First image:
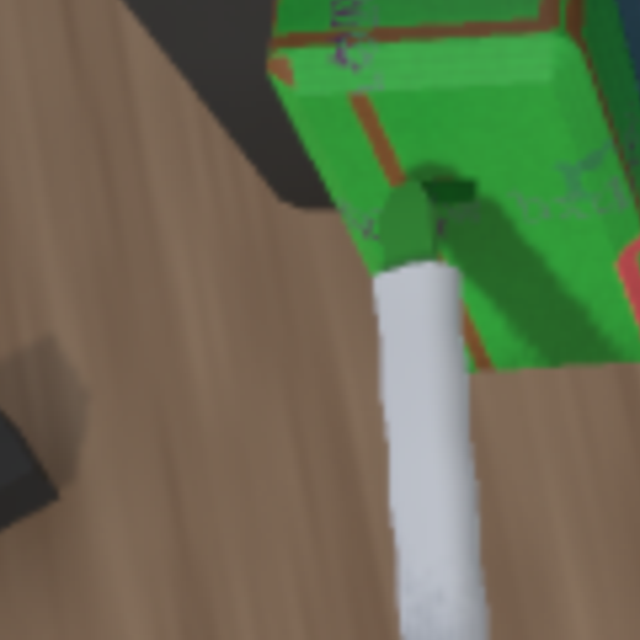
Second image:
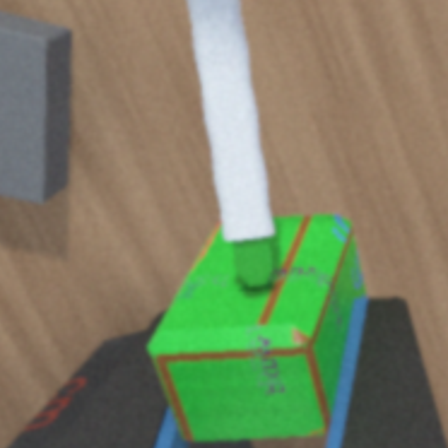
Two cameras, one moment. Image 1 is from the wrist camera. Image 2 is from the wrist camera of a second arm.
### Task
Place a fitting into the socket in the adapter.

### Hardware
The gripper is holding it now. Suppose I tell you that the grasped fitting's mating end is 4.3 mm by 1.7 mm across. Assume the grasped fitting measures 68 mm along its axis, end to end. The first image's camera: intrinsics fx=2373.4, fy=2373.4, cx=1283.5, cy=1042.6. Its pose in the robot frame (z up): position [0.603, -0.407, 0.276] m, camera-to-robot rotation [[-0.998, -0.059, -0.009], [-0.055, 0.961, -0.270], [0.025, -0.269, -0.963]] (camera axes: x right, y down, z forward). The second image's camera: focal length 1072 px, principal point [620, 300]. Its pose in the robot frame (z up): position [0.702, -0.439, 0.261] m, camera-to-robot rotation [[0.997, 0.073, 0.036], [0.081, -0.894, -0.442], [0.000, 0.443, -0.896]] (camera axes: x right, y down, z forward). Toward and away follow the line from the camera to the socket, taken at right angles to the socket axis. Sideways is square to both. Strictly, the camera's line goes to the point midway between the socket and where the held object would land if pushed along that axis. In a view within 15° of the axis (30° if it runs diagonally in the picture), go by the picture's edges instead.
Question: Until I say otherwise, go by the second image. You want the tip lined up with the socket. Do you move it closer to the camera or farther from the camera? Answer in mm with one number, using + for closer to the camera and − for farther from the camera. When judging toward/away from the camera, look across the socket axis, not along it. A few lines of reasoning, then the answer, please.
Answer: The second image: tip at [256, 284], socket at [257, 286]
The first image: tip at [409, 184], socket at [445, 191]
Let g be the gap along the axis, d the offset away from the second image's camera, and s the offset to the right in the second image
s ≈ 0.0 mm
In the second image it looks 0.2 mm out along the axis: 0.86 g + 0.51 d = 0.2
In the first image it looks -2.2 mm across the axis (right is positive): 0.69 d - 0.72 s = -2.2
Solving: g = 2.1 mm, d = -3.2 mm
Answer: -3.2

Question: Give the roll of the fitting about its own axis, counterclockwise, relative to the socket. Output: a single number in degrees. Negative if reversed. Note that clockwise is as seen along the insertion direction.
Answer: +25

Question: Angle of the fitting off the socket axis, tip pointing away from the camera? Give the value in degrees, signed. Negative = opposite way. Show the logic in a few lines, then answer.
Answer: If it were straight, the fitting would be seen about 59° from end-on
It's seen about 80° from end-on
Its rear end leans 80 - 59 = 21° farther from the camera, so its tip points closer to the camera
Answer: -21

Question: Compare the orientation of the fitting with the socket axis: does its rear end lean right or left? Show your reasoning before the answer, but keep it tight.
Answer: Tip at [256, 284]
30 mm back along its center line: [219, 34]
If it were straight, that would be at [190, 52]
The difference has a component of 33.9 px right
At about 9.39 px/mm, that's 33.9 / 9.39 = 3.6 mm
Its rear end leans asin(3.6 / 30) = 7° that way, so its tip points left
Answer: Right
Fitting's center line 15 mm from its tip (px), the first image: [427, 413]
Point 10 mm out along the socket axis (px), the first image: [434, 311]
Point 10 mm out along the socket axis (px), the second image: [237, 217]
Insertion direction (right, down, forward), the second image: [0.04, 0.82, 0.57]
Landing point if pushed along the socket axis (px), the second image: [260, 299]
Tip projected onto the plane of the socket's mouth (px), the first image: [411, 159]

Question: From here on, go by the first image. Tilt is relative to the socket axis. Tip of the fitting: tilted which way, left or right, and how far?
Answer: 9° to the left

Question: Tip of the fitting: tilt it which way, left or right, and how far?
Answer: 9° to the right

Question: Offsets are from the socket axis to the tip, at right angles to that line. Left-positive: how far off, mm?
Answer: 2.2 mm

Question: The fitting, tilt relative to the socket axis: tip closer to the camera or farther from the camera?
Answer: Closer

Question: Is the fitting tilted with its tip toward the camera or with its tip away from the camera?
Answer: It's tilted 20° with its tip toward the camera.
